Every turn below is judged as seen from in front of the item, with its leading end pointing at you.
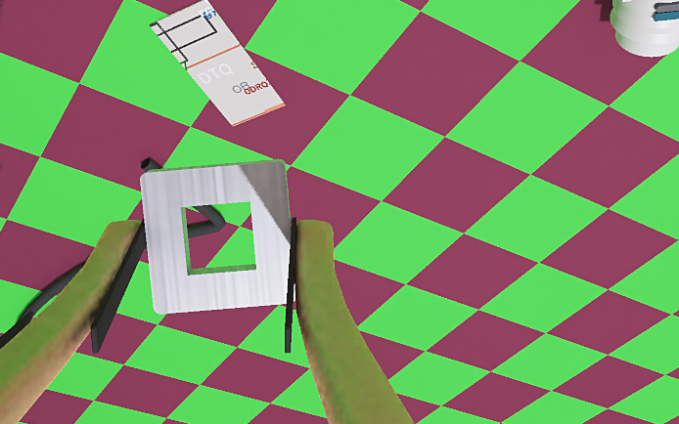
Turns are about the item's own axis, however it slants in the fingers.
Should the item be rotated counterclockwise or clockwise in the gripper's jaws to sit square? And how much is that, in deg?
counterclockwise, 5°
